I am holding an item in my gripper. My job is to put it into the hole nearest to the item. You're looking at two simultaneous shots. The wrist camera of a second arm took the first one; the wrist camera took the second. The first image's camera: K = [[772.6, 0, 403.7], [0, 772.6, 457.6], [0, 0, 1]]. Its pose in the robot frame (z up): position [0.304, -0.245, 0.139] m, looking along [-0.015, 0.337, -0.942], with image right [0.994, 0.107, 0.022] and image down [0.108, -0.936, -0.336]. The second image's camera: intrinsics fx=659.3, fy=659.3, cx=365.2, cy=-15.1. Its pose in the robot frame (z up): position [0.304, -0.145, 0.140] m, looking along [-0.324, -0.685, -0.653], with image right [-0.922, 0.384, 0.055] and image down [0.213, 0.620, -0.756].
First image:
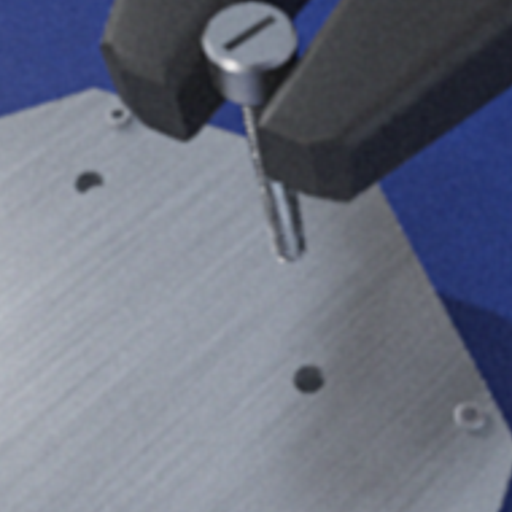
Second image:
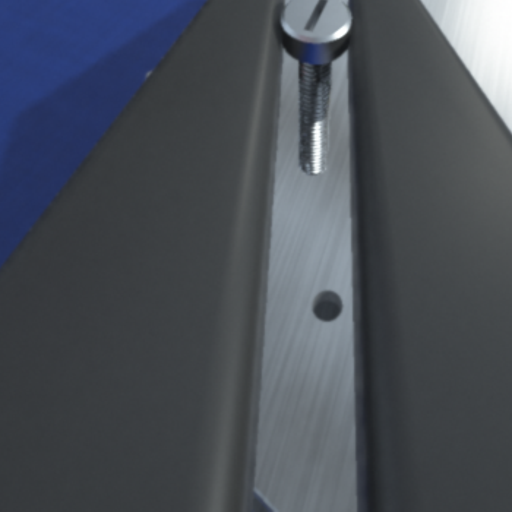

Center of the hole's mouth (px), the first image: [309, 379]
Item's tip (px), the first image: [289, 249]
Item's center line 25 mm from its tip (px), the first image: [256, 71]
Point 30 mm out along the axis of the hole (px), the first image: [287, 279]
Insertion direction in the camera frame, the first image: [-0.02, 0.34, 0.94]
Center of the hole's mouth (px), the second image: [327, 305]
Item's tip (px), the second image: [312, 163]
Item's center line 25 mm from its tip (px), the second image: [315, 38]
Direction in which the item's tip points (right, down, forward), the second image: [-0.07, 0.74, 0.67]
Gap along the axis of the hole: 40.4 mm
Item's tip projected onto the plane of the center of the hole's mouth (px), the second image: [312, 296]
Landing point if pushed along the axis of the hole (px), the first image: [318, 393]

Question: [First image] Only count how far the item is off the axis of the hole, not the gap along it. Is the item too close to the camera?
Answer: Yes.

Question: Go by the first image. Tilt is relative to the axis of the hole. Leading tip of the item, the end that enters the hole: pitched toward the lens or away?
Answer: Toward the lens

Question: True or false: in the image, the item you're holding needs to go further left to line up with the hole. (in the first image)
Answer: True

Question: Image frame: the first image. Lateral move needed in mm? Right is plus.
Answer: -1.0 mm
